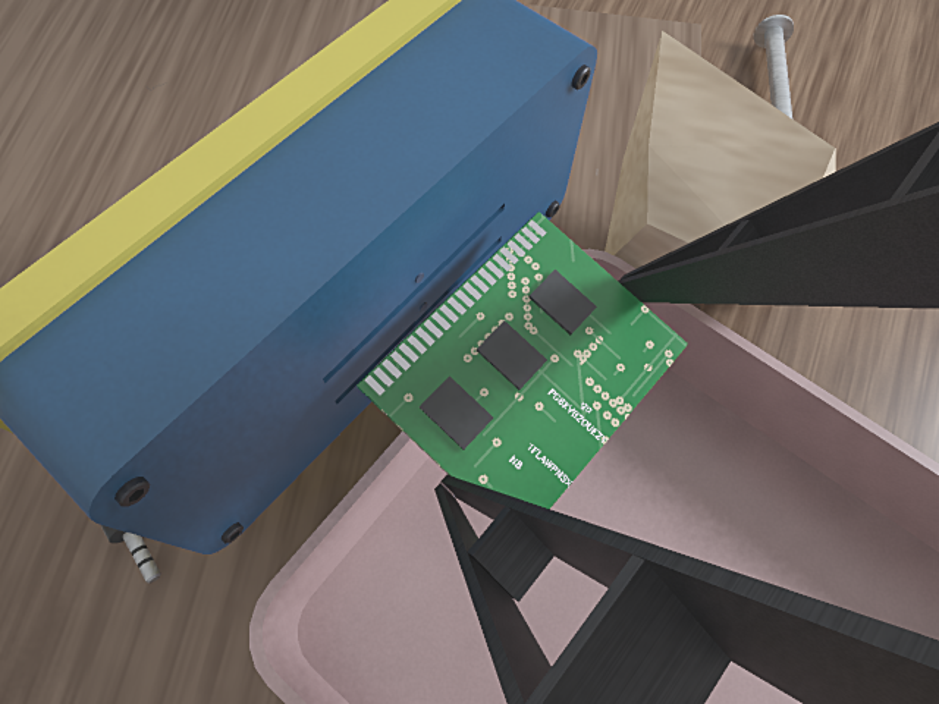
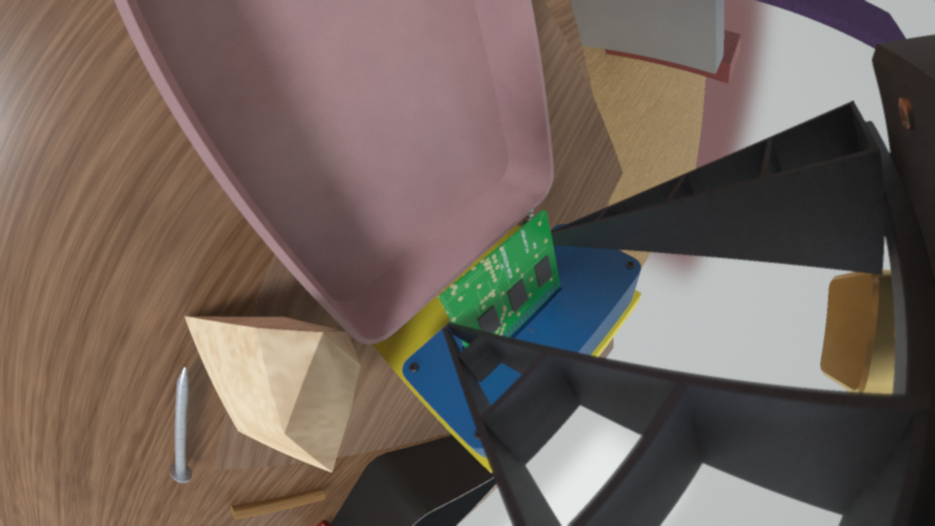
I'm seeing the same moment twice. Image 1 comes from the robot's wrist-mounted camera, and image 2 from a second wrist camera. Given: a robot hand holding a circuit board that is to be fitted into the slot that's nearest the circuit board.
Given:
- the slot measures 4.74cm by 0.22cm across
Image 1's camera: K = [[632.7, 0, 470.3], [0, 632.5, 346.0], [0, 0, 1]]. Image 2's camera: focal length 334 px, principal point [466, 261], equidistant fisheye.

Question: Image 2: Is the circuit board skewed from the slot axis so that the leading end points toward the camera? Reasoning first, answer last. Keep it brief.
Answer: Leading end at [520, 323]
30 mm back along its center line: [502, 265]
If it were straight, that would be at [513, 273]
The difference has a component of 10.6 px away from the camera
At about 2.43 px/mm, that's 10.6 / 2.43 = 4.4 mm
Its rear end leans asin(4.4 / 30) = 8° that way, so its leading end points toward the camera
=> yes

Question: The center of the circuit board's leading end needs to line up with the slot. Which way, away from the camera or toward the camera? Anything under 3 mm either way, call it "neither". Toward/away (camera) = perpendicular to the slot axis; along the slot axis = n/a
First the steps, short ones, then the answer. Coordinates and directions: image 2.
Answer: Image 2: leading end at [520, 323], slot at [524, 325]
Image 1: leading end at [452, 293], slot at [420, 288]
Let g be the gap along the axis, d the offset away from image 2's camera, and s the offset to the right in image 2
s ≈ -1.3 mm
In image 2 it looks 0.8 mm out along the axis: 0.51 g + 0.86 d + 0.01 s = 0.8
In image 1 it looks 5.2 mm out along the axis: 0.93 g + 0.17 d - 0.33 s = 5.2
Solving: g = 5.6 mm, d = -2.4 mm
=> neither

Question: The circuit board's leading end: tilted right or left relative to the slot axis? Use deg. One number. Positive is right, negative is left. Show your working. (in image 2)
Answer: Leading end at [520, 323]
30 mm back along its center line: [502, 265]
If it were straight, that would be at [513, 273]
The difference has a component of 9.6 px left
At about 3.2 px/mm, that's 9.6 / 3.2 = 3.0 mm
Its rear end leans asin(3.0 / 30) = 6° that way, so its leading end points right
=> 6
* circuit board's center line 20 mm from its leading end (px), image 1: [536, 370]
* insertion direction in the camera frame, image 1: [-0.76, -0.60, 0.26]
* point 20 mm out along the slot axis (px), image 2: [520, 295]
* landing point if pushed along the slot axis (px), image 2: [521, 331]
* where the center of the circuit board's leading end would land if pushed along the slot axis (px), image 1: [429, 275]
